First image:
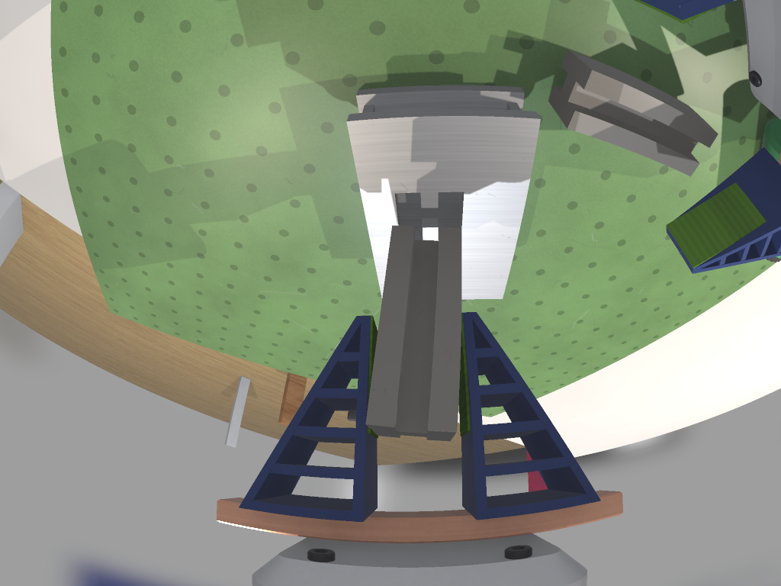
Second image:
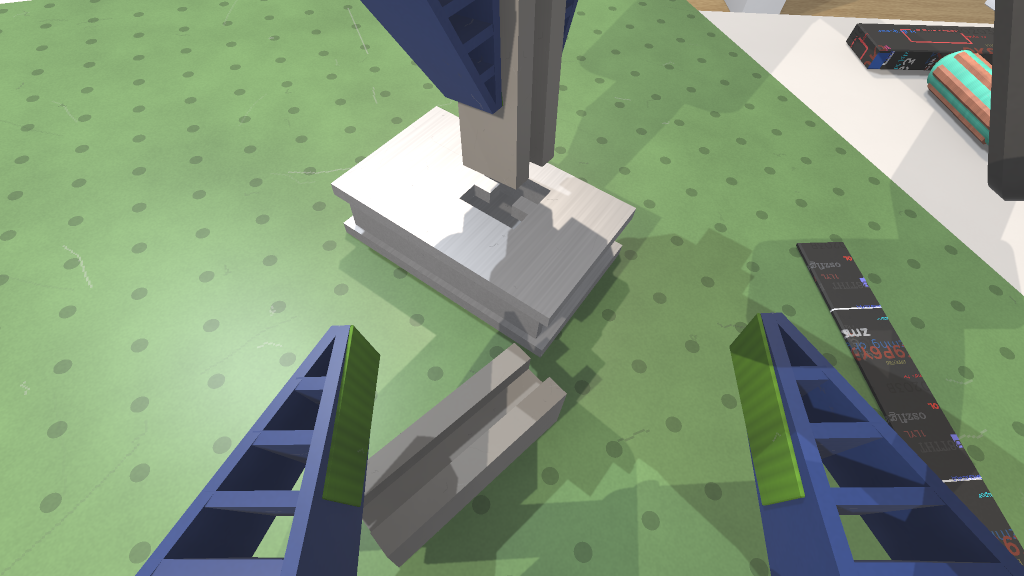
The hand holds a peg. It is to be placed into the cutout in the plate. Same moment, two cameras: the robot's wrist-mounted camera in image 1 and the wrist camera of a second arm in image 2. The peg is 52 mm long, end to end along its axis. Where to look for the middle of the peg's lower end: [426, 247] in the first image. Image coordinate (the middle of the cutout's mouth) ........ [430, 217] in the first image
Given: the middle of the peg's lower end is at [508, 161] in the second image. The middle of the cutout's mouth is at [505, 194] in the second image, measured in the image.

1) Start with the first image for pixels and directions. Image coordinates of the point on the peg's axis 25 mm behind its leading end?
[421, 326]
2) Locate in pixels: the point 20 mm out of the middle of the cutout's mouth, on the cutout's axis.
[430, 267]
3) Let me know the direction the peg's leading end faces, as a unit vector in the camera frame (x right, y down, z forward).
[0.11, -0.87, 0.49]
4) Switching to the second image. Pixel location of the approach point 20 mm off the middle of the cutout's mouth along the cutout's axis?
[509, 141]
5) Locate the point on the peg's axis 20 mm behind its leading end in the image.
[508, 95]
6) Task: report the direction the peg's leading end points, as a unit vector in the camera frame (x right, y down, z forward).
[-0.01, 0.65, 0.76]
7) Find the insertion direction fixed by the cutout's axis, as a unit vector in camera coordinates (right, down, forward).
[-0.06, 0.57, 0.82]
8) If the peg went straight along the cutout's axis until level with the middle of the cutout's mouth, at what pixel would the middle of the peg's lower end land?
[506, 191]
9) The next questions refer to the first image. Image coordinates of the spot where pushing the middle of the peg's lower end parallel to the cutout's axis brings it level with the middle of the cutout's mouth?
[426, 218]
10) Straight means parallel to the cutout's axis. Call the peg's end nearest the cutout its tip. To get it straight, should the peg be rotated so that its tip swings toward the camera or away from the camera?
Away from the camera
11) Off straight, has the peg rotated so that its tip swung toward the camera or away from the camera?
Toward the camera
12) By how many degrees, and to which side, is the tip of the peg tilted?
3.2° to the right
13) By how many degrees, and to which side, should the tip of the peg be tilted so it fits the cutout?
3.2° to the left
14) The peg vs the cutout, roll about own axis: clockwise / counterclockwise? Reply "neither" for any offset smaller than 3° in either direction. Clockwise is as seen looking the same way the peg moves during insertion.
neither
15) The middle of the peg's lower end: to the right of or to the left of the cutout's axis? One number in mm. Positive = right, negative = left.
-1.1
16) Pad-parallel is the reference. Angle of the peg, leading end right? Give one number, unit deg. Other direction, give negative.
5.8
